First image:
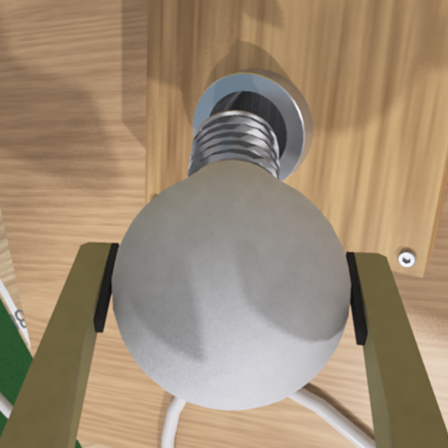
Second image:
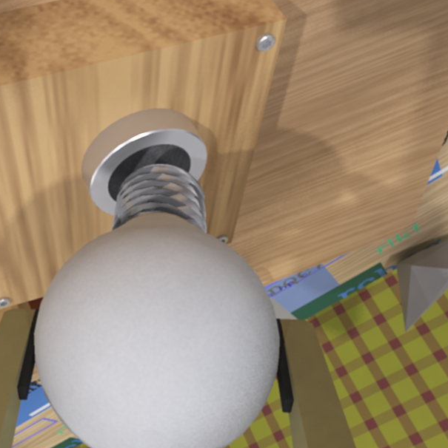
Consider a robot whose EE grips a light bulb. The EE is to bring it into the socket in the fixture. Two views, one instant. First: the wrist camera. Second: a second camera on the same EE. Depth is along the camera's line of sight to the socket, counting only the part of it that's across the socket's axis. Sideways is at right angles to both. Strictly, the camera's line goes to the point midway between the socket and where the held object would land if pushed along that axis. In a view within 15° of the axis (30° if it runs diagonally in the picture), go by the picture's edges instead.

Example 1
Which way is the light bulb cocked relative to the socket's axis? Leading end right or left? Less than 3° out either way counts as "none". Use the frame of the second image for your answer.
right
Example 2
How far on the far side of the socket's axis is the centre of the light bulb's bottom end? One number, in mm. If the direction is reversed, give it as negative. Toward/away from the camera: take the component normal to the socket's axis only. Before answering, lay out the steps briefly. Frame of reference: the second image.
The second image: leading end at (160, 200), socket at (149, 176)
The first image: leading end at (234, 145), socket at (246, 133)
Let g be the gap along the axis, d the offset away from the second image's camera, and s the offset to the right in the second image
s ≈ -0.2 mm
In the second image it looks 7.5 mm out along the axis: 0.8 g + 0.6 d = 7.5
In the first image it looks 1.2 mm across the axis (down is positive): -0.95 d - 0.33 s = 1.2
Solving: g = 10.3 mm, d = -1.2 mm
Final answer: -1.2
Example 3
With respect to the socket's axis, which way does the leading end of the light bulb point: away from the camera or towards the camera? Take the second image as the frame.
away
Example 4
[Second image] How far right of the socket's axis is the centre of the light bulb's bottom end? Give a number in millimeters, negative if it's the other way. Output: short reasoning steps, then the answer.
Leading end at (160, 200), socket at (149, 176)
Gap along the axis ≈ 10.3 mm
Pushed straight in, it lands at (148, 174)
Its miss has a component of 0.7 px left
Scale that way ≈ 3.36 px/mm
Offset = 0.7 / 3.36 = 0.2 mm
Final answer: -0.2
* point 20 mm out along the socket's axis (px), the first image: (219, 149)
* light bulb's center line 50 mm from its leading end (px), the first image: (230, 262)
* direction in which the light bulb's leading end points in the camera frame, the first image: [0.08, -0.64, 0.77]
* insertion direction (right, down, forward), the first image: [0.45, -0.32, 0.84]
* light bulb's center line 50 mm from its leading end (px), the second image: (156, 318)
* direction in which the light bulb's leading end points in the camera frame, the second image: [0.08, -0.64, 0.77]
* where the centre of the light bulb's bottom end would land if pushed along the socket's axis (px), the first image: (247, 137)
